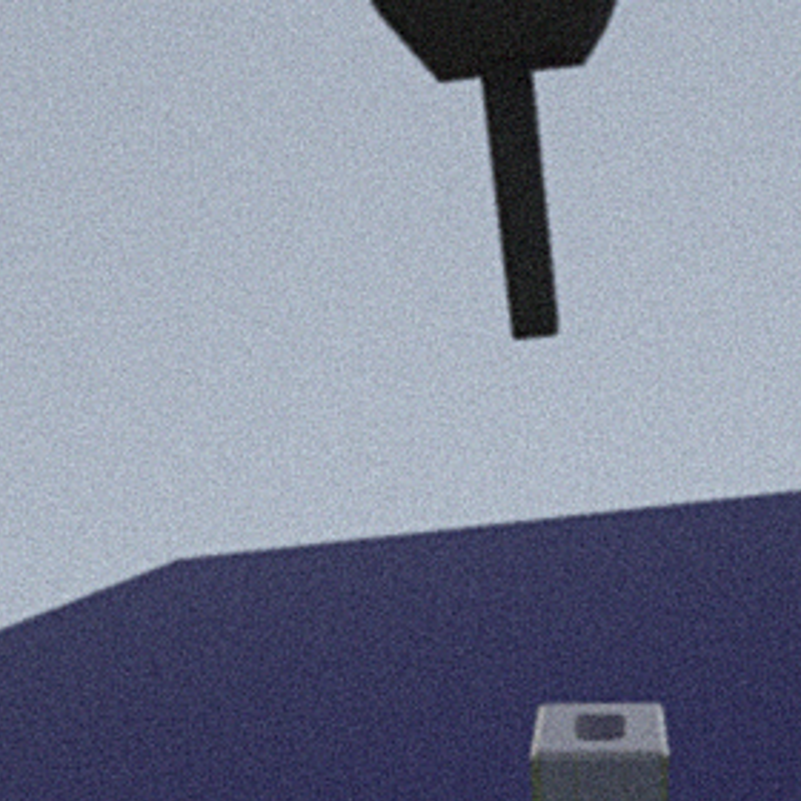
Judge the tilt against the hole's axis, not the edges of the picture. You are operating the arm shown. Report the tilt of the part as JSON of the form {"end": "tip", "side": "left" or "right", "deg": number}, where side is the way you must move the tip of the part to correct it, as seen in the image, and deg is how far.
{"end": "tip", "side": "left", "deg": 5}
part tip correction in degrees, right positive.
-5
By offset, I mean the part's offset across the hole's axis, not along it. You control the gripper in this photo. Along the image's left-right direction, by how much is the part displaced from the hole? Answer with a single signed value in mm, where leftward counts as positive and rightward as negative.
+3 mm
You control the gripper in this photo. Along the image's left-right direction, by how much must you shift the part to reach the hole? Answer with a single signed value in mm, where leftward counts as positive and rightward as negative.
-3 mm
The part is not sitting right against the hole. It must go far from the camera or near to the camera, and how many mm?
Far from the camera, by 2 mm.
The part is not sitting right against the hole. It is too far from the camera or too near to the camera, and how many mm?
Too near to the camera, by 2 mm.
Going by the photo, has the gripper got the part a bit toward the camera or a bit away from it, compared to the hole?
A bit toward the camera, 2 mm.
